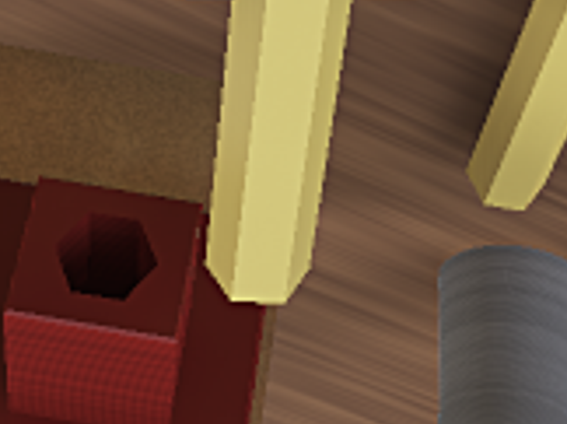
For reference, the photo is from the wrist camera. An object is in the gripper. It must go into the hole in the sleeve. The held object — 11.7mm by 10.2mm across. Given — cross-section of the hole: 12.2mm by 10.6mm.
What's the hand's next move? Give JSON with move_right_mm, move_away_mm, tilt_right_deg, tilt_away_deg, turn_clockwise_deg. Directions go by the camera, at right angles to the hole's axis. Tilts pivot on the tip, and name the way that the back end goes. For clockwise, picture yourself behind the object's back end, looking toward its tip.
{"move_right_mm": -17.3, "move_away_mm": 2.4, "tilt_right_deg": 1, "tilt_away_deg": -13, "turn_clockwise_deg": 7}
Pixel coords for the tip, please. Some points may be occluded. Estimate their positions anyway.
(256, 270)
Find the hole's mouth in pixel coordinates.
(106, 255)
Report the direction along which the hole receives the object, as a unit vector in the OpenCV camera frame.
[-0.08, 0.64, 0.76]
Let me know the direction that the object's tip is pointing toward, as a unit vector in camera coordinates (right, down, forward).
[-0.08, 0.79, 0.60]
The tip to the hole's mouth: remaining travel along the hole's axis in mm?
4.8 mm
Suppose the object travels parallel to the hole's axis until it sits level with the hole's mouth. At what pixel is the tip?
(253, 290)
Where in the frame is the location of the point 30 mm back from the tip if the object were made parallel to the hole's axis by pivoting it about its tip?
(283, 124)
